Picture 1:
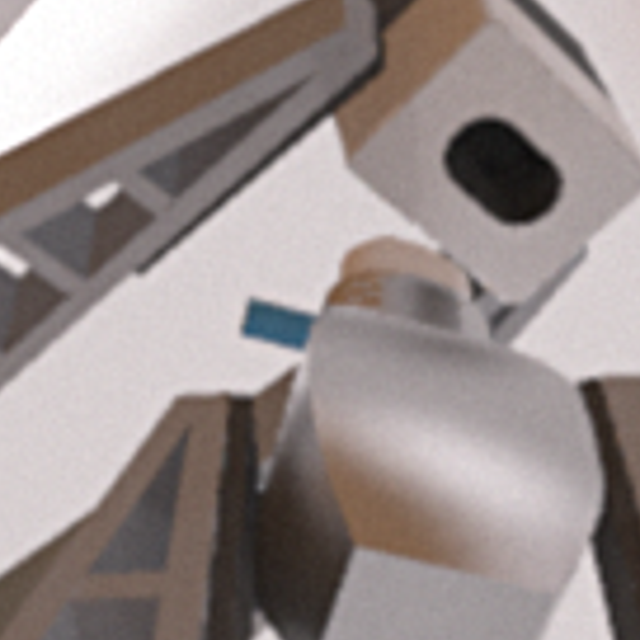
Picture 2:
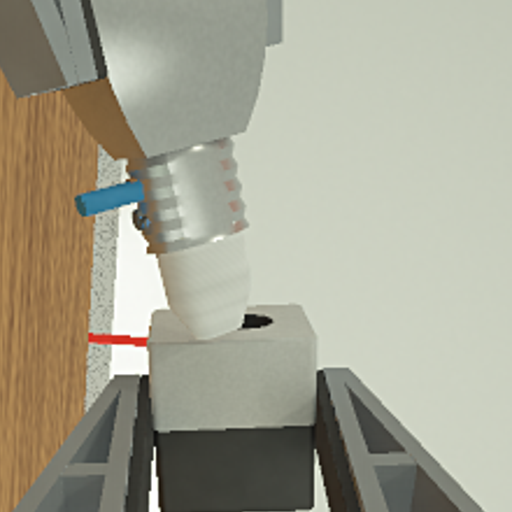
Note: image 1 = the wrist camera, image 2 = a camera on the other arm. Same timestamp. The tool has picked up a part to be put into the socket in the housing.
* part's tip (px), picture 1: [401, 258]
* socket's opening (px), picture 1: [503, 172]
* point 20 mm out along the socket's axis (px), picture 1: [547, 276]
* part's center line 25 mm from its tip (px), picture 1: [411, 372]
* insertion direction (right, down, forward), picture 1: [-0.17, -0.67, 0.72]
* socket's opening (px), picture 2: [229, 322]
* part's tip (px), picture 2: [218, 331]
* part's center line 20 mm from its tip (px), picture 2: [189, 195]
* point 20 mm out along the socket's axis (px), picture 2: [226, 197]
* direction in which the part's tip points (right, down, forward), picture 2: [0.20, 0.88, 0.43]
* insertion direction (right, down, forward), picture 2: [0.02, 0.90, 0.44]
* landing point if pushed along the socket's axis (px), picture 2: [219, 346]
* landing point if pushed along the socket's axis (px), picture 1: [398, 246]
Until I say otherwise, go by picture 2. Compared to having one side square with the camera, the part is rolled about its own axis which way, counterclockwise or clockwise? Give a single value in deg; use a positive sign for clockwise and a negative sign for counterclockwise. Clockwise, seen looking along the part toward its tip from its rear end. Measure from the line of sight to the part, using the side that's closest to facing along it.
-26.2
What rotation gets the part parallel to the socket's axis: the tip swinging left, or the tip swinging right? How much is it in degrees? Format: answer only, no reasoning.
left, 10.2°
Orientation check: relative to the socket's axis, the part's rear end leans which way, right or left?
left
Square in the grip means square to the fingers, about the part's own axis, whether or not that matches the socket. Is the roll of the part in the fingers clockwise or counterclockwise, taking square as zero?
clockwise
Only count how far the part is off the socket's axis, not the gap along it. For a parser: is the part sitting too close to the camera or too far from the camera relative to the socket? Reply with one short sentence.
It is too close to the camera.
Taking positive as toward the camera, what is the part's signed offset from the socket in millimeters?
+13.4 mm
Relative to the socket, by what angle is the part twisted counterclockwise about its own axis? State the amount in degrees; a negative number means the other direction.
27.7
